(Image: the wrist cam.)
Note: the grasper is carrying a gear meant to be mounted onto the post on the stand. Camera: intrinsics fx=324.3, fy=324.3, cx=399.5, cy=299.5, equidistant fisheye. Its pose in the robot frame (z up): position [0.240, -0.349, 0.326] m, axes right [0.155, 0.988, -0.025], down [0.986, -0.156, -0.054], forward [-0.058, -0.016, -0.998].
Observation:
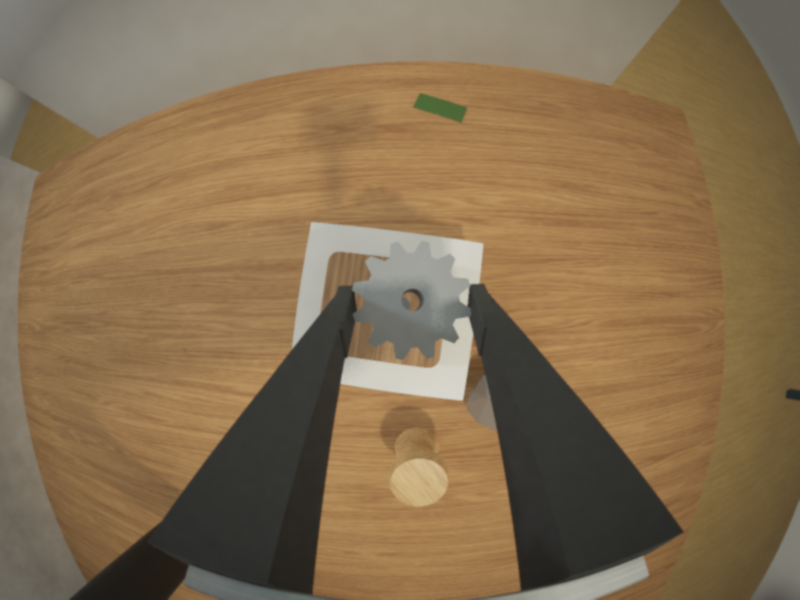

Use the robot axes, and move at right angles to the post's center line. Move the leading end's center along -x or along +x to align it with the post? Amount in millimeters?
-x, 0.2 mm

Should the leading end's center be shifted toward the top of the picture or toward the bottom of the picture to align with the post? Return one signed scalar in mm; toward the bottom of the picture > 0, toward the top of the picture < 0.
+0.4

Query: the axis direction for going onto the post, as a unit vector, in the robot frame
[0.00, 0.00, -1.00]

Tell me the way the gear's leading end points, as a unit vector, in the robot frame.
[-0.01, -0.05, -1.00]

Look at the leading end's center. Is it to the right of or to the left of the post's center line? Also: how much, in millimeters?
right, 4.1 mm

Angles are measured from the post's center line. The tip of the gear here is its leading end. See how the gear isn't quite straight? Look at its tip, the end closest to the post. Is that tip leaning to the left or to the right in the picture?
Left

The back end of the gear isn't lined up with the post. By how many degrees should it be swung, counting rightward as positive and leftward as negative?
-3°
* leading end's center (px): x=409, y=302
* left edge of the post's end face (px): x=394, y=305
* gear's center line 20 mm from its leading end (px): x=412, y=299
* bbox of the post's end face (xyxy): [394, 296, 410, 313]
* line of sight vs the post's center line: 2°

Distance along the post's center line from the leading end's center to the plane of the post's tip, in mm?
Hard to tell when looking along the axis: about 20 to 39 mm. A look from the side would help.
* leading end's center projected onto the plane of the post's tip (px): x=409, y=304
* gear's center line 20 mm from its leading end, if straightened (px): x=409, y=299
